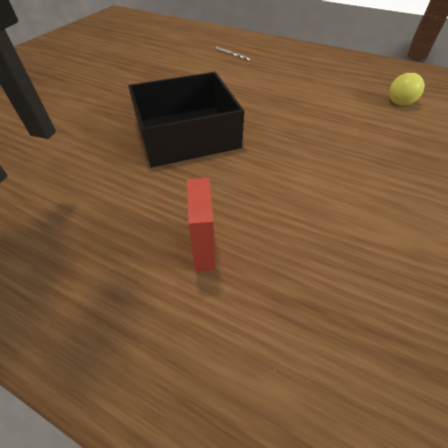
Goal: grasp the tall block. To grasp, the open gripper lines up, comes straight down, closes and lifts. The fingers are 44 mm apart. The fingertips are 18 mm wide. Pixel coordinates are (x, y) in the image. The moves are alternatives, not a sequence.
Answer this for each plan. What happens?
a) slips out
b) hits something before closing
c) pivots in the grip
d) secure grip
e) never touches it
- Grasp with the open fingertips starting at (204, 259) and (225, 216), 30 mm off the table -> a
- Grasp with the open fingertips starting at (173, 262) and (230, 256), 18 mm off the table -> d
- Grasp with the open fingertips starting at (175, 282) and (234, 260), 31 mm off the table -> e
